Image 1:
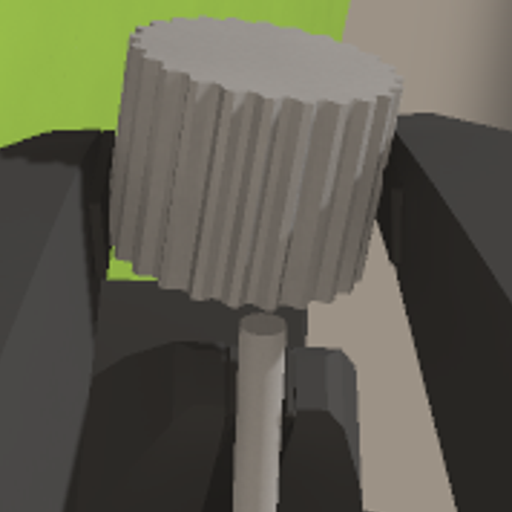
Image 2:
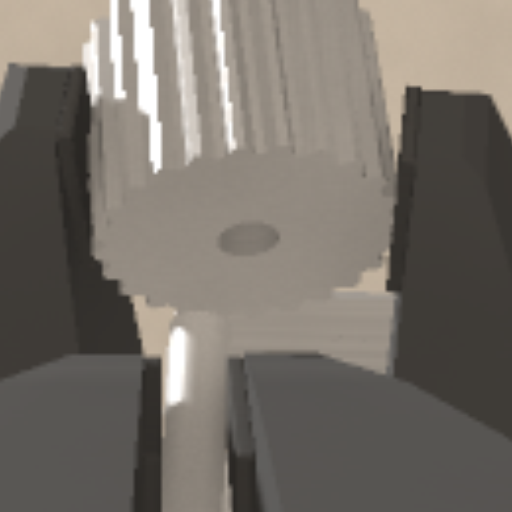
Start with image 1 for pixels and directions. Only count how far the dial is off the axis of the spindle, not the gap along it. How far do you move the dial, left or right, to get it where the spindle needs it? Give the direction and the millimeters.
3.7 mm right

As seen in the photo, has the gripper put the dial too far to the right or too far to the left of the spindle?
It has put it too far to the left.

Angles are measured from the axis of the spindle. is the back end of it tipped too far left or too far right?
right

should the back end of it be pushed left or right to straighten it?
left

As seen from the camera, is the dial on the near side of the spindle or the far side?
near

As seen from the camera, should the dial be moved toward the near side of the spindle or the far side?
far

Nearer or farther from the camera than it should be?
nearer
